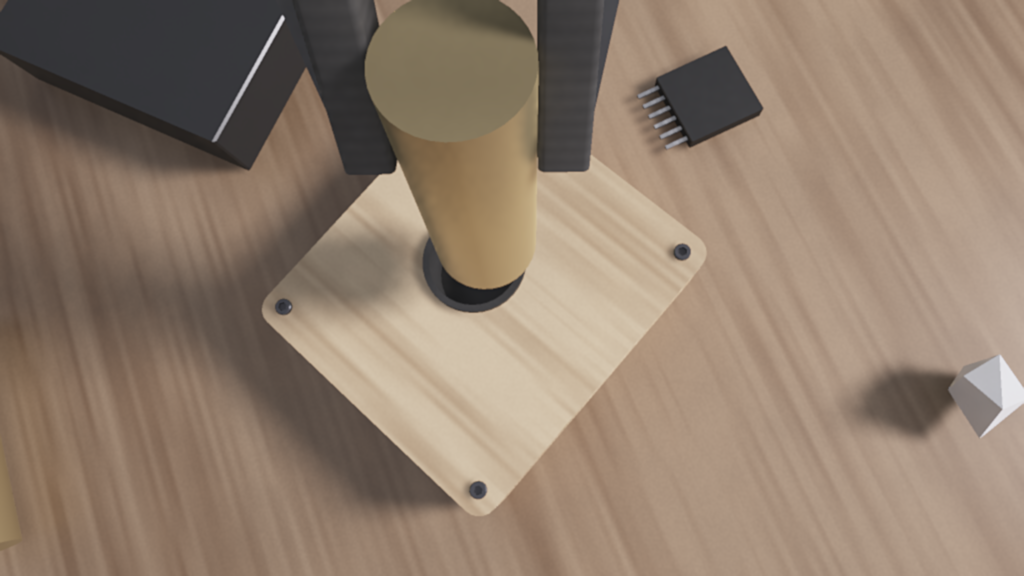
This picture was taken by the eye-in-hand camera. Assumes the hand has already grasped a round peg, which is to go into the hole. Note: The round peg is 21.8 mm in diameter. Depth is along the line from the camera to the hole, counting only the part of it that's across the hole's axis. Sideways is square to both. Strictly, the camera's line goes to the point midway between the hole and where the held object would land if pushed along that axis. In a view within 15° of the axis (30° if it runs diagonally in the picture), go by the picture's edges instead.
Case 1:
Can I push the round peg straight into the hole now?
Not yet. Swing the round peg's back end 5 degrees to the left, pivoting on its tip. Shift the round peg 4.6 mm to the left and 3.0 mm further from the camera. Then push it straight in.

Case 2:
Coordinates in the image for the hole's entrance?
(473, 260)

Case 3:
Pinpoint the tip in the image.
(486, 240)

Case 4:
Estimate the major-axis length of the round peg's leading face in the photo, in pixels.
100 px

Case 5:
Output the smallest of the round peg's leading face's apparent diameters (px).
93 px

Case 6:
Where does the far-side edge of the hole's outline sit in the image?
(453, 222)

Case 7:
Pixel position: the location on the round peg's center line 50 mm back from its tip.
(463, 127)

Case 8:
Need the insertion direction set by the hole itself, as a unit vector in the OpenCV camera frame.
[0.09, 0.20, 0.97]

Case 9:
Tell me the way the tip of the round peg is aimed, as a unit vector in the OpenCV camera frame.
[0.03, 0.27, 0.96]

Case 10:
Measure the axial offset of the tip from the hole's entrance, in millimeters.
19.1 mm

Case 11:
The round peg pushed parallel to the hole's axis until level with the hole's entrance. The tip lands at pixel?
(496, 261)
